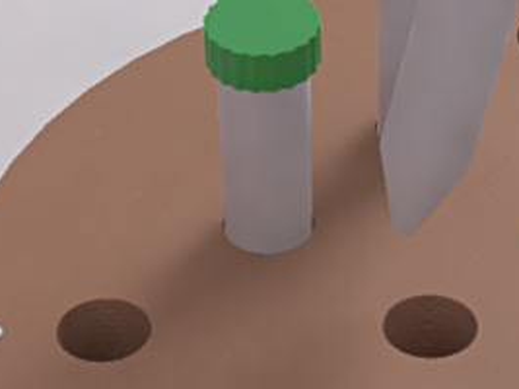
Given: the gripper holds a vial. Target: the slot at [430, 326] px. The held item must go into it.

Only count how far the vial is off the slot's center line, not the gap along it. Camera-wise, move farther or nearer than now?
Nearer
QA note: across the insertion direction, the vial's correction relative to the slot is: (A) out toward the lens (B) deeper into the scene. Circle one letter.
A
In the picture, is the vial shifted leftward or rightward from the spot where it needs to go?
It's shifted leftward.
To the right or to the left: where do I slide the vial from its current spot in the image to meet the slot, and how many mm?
To the right, 5.8 mm
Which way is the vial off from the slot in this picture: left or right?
left
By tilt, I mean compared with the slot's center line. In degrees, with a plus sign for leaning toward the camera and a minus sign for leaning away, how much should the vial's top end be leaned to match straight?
+13.0°
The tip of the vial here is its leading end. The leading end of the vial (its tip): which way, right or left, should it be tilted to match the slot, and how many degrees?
Right, 13.3°
